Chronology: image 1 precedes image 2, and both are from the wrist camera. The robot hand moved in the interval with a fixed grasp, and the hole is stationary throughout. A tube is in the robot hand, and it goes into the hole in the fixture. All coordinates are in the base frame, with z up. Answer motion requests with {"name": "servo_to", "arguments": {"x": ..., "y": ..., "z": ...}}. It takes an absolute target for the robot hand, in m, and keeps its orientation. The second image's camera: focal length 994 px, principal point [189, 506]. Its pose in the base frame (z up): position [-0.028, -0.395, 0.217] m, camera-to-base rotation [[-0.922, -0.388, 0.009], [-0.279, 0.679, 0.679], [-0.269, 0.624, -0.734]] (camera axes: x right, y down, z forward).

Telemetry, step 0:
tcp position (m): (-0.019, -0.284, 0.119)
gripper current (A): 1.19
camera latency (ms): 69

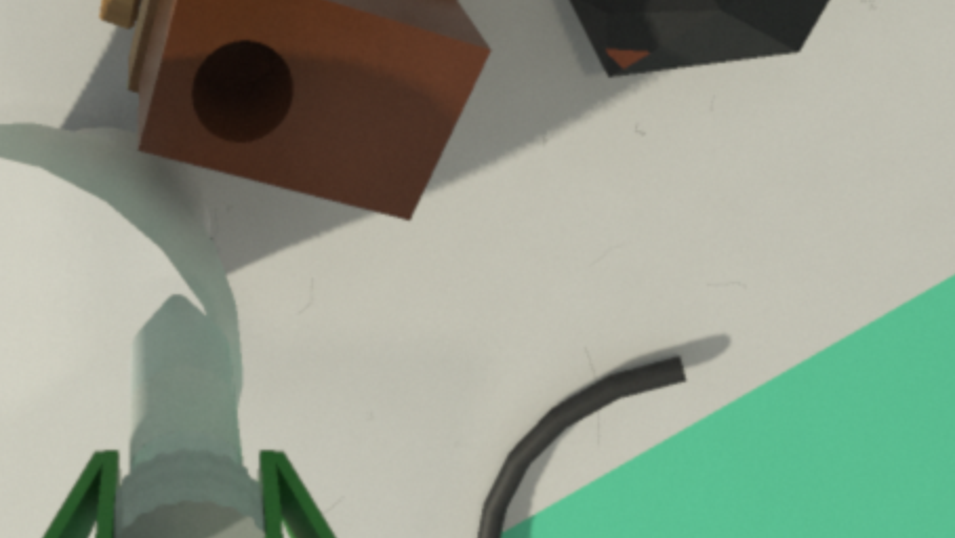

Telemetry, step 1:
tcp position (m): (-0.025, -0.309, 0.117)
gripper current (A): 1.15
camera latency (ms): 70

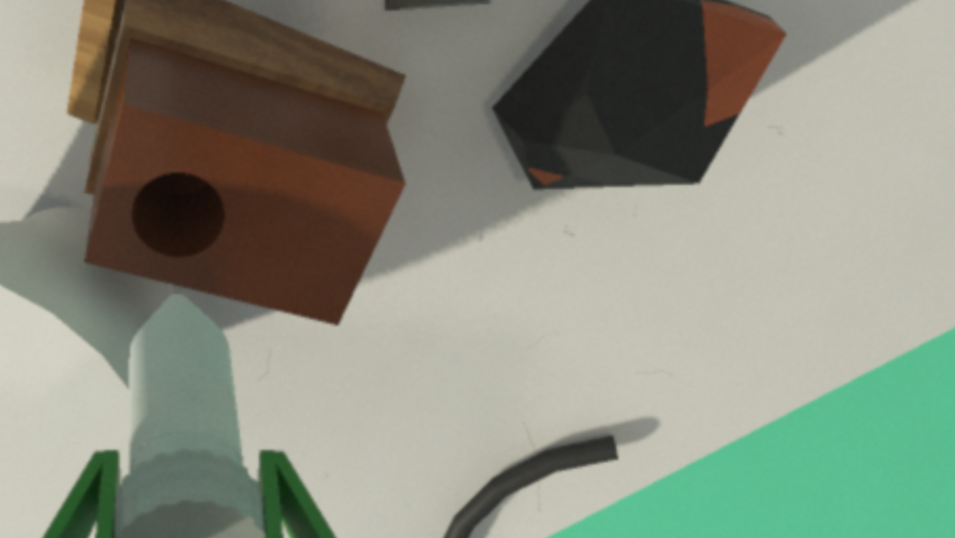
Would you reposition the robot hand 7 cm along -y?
{"name": "servo_to", "arguments": {"x": -0.025, "y": -0.379, "z": 0.117}}
